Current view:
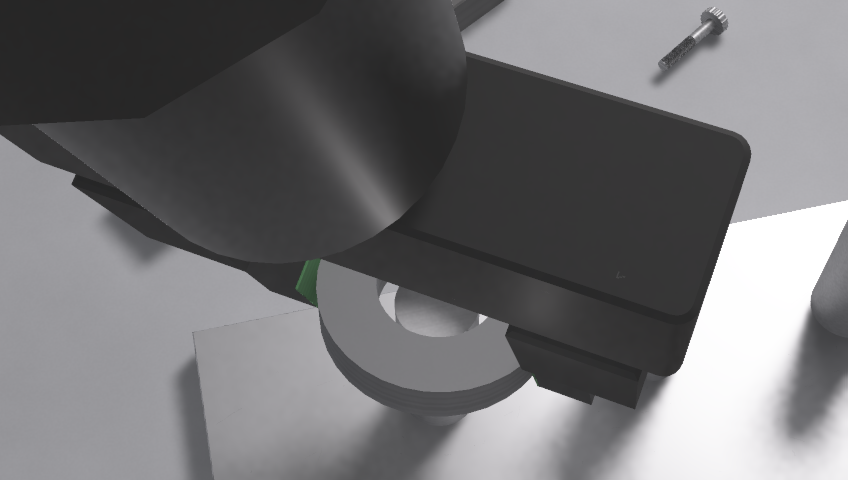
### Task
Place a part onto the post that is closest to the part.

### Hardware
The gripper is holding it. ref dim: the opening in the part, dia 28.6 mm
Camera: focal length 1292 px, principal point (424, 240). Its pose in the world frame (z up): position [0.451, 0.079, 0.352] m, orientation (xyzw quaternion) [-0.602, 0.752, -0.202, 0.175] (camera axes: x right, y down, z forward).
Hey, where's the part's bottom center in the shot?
(437, 310)
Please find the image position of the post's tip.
(437, 302)
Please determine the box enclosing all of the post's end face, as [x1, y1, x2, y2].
[394, 266, 479, 340]
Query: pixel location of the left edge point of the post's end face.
(394, 303)
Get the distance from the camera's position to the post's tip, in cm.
31.4 cm
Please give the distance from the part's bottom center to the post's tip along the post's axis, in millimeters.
5
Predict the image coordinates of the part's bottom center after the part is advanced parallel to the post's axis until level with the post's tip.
(437, 319)
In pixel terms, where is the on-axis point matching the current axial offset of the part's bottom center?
(436, 293)
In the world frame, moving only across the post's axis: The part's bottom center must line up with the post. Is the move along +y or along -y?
-y
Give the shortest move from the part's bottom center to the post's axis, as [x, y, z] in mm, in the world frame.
[4.5, -0.9, 0.0]
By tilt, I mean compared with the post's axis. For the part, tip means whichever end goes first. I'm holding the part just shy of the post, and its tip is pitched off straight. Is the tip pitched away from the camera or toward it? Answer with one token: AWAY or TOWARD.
TOWARD
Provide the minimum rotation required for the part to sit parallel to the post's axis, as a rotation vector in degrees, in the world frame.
[-2, -2, 0]
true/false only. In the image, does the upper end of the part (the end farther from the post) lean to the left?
false
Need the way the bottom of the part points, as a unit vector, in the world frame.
[-0.04, 0.04, -1.00]
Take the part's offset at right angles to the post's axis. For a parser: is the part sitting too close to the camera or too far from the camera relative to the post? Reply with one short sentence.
It is too close to the camera.
